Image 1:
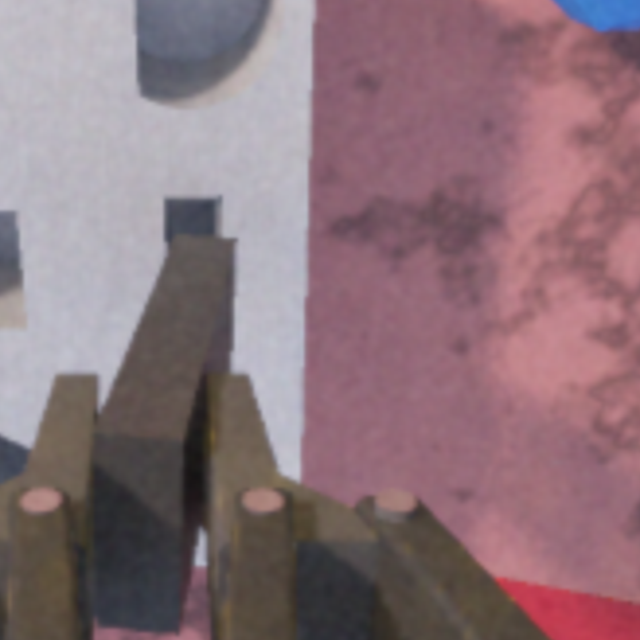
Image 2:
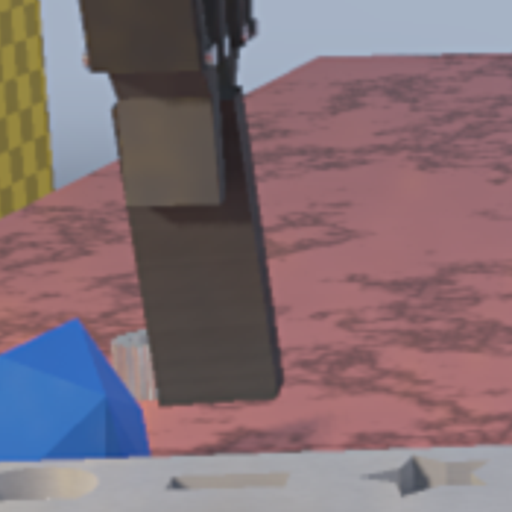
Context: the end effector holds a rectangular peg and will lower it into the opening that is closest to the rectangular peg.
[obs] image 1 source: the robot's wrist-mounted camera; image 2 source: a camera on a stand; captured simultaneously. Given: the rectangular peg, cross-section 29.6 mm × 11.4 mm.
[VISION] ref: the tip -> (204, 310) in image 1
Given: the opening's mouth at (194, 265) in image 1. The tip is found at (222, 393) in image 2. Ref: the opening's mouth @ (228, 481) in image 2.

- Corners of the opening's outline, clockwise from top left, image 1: (163, 197), (221, 196), (223, 330), (167, 331)
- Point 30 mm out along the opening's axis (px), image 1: (199, 331)
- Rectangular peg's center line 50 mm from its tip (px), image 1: (166, 438)
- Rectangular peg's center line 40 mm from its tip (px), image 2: (199, 241)
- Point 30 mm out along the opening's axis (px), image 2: (220, 363)
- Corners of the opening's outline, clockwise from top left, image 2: (172, 476), (290, 472), (284, 486), (164, 490)
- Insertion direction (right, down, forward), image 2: [0.04, 0.98, 0.18]
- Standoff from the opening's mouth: 22 mm
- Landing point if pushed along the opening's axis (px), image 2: (227, 479)
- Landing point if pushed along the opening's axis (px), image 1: (199, 264)

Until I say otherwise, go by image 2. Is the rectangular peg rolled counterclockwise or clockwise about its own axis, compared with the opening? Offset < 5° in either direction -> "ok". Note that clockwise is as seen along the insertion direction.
ok

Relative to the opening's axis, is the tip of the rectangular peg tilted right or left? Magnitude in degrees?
Right, 4.5°

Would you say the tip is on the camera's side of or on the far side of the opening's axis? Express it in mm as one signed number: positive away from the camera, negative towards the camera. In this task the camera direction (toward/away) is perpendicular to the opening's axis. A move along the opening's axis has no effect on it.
1

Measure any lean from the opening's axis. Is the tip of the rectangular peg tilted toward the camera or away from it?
away

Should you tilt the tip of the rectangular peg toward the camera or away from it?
toward
